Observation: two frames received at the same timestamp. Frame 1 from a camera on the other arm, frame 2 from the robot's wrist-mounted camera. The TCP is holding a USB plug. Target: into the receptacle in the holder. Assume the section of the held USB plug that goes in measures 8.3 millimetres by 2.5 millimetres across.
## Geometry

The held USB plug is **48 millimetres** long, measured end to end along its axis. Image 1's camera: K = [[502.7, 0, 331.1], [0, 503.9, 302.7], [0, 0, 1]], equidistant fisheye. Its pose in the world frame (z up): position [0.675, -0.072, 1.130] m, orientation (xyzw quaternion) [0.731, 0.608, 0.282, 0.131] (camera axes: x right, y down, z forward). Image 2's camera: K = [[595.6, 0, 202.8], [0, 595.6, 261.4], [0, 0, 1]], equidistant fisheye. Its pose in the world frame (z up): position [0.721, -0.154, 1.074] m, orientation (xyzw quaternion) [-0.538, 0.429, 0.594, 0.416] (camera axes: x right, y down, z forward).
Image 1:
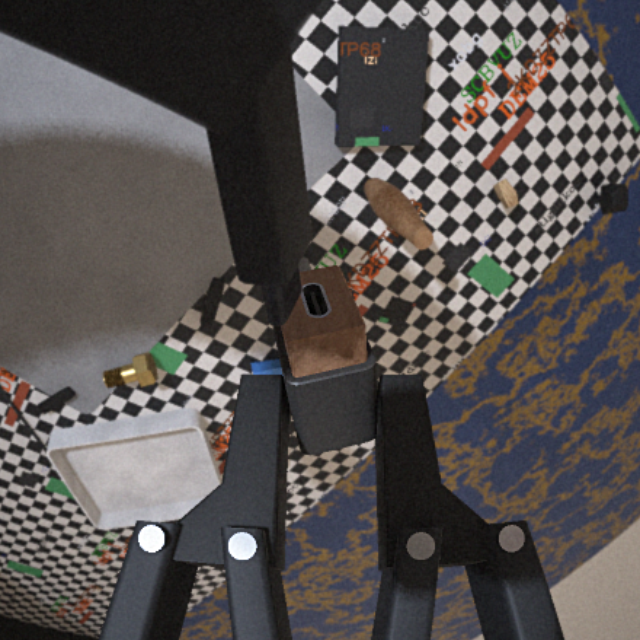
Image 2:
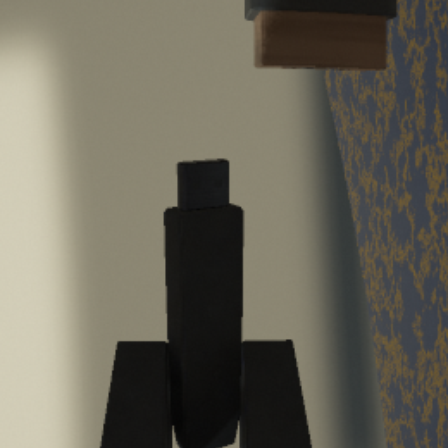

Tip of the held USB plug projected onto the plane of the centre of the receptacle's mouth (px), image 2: x=202, y=65
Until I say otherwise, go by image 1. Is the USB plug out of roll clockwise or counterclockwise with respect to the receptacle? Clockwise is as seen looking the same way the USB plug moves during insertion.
Clockwise
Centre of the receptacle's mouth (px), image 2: x=317, y=68
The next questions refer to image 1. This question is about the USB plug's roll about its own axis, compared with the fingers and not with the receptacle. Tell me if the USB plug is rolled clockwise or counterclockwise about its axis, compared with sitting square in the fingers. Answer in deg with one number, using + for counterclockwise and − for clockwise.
-28
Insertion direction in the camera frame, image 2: [-0.01, -0.96, -0.29]
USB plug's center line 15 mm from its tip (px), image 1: x=267, y=199
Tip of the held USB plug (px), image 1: x=285, y=306
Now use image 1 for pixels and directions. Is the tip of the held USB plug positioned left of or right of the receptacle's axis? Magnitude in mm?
4.4 mm left
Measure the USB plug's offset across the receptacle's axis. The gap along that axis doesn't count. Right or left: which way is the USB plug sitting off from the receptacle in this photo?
left
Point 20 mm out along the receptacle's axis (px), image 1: x=301, y=194
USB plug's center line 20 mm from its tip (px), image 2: x=204, y=290
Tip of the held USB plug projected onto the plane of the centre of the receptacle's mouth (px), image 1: x=299, y=380
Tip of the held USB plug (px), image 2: x=203, y=160
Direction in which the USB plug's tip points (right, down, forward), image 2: [-0.01, -0.96, -0.29]
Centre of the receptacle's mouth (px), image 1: x=315, y=299
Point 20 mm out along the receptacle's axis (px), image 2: x=315, y=194
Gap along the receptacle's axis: 13.9 mm
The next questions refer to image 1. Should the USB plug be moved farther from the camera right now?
Yes
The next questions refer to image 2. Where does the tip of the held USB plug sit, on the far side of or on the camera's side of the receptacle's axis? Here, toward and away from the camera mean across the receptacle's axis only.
Camera's side
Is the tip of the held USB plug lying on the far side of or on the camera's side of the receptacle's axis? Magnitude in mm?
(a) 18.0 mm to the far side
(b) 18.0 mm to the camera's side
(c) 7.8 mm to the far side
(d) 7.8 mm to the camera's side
d
